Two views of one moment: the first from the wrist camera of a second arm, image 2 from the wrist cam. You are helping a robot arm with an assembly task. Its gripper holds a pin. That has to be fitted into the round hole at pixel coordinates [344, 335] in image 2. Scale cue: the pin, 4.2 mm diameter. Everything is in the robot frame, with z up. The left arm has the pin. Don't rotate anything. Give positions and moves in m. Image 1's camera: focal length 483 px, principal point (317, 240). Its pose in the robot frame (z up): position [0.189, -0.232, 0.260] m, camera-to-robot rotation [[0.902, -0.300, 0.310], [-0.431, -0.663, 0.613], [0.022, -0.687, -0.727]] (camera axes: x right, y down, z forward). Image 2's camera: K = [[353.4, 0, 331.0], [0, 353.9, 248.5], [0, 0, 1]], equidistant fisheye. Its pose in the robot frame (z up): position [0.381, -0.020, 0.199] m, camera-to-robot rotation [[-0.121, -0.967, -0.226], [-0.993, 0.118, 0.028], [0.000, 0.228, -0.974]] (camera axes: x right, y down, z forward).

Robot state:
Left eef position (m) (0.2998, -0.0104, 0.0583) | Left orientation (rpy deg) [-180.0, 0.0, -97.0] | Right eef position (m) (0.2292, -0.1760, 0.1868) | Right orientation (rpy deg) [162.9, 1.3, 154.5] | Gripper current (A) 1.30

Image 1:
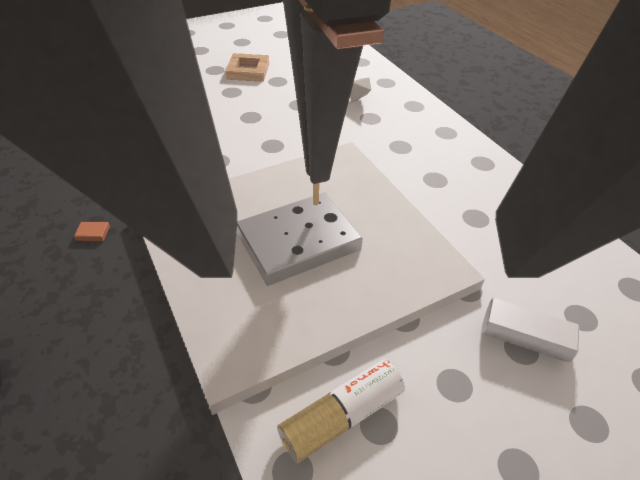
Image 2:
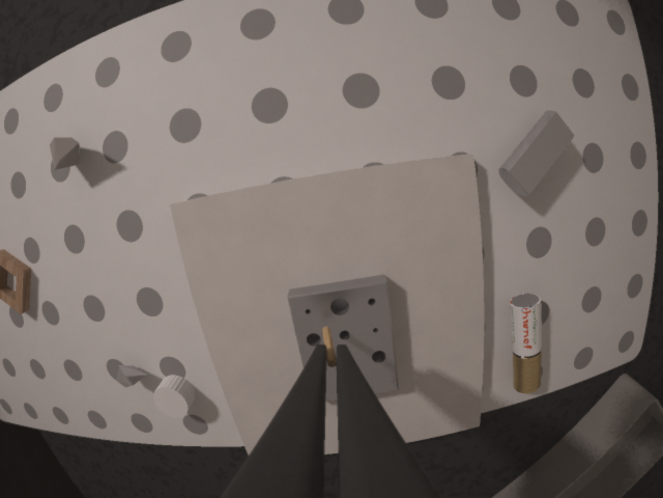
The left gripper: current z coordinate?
0.0583 m
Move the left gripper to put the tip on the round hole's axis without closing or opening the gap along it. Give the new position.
(0.2904, -0.0193, 0.0583)
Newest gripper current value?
1.30 A
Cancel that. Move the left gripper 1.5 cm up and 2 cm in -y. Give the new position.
(0.2998, -0.0304, 0.0733)
